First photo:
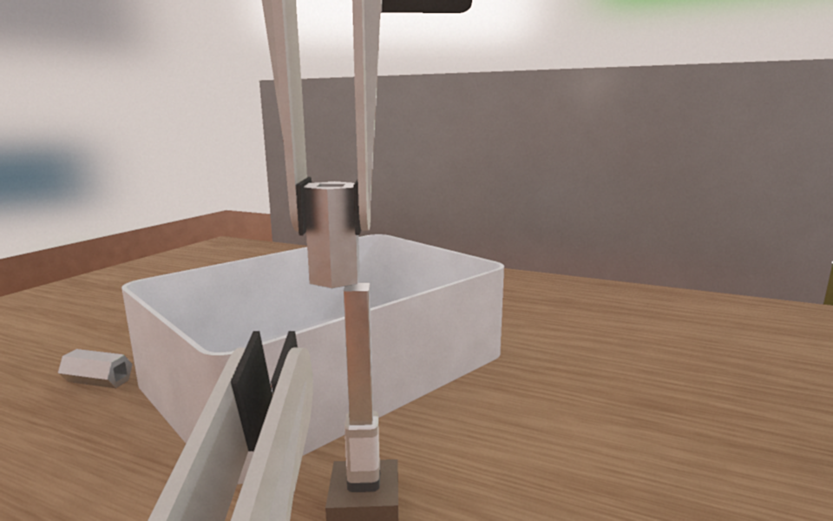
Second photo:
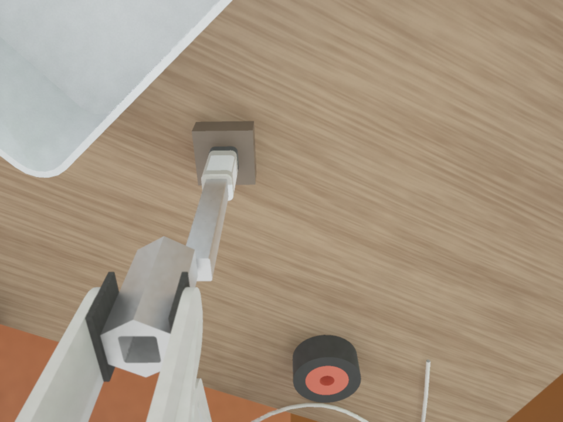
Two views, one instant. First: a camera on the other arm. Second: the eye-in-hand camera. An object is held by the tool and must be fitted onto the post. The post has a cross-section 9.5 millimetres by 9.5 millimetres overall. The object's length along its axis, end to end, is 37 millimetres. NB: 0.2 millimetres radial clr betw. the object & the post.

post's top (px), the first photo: x=356, y=287
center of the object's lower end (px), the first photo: x=335, y=280
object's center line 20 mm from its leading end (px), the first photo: x=333, y=230
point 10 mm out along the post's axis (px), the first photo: x=355, y=262
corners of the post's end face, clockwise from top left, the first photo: x=345, y=283, x=369, y=283, x=368, y=290, x=343, y=291
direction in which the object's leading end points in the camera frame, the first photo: [0.00, 0.96, 0.28]
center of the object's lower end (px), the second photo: x=168, y=262
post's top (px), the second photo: x=196, y=270
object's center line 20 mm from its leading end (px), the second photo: x=154, y=304
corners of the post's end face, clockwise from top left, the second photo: x=180, y=258, x=209, y=258, x=212, y=280, x=184, y=281
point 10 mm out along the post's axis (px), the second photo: x=192, y=289
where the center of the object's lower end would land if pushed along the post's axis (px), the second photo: x=169, y=259
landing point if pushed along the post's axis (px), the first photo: x=335, y=283
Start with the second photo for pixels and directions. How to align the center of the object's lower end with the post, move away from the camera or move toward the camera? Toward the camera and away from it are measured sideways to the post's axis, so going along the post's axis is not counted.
away
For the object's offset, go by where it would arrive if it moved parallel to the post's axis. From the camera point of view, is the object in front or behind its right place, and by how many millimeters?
In front, 1 mm
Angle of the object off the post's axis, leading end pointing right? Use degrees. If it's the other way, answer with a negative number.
-0.4
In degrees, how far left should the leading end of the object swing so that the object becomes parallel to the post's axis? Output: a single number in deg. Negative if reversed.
-0.4
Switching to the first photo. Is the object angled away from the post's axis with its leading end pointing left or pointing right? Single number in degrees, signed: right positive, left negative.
-0.3
